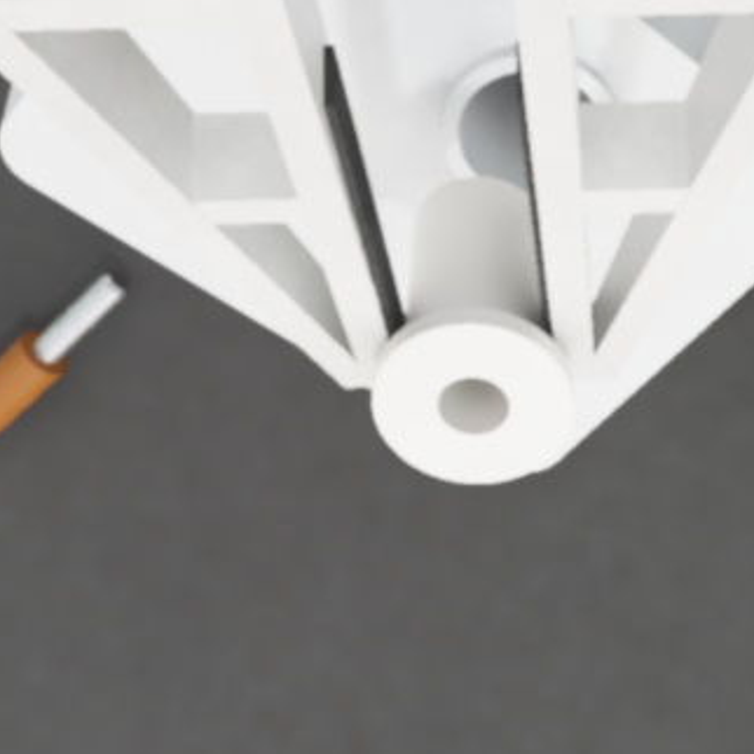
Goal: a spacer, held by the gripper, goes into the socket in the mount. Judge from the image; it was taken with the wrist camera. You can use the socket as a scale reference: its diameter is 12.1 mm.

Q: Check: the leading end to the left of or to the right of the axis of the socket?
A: left
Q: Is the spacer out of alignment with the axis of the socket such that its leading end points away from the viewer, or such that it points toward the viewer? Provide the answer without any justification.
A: away
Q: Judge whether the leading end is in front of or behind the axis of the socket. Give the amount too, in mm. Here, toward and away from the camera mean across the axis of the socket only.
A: 1.9 mm behind
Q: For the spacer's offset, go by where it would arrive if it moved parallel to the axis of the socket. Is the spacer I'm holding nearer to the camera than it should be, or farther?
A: It's farther than it should be.
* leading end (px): [480, 235]
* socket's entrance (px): [531, 136]
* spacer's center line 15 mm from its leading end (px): [475, 354]
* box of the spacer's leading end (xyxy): [412, 176, 548, 292]
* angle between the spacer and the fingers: 63 degrees
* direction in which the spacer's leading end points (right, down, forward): [-0.04, -0.77, 0.63]
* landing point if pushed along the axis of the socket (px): [481, 154]
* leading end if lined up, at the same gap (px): [532, 217]
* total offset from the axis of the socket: 4.5 mm
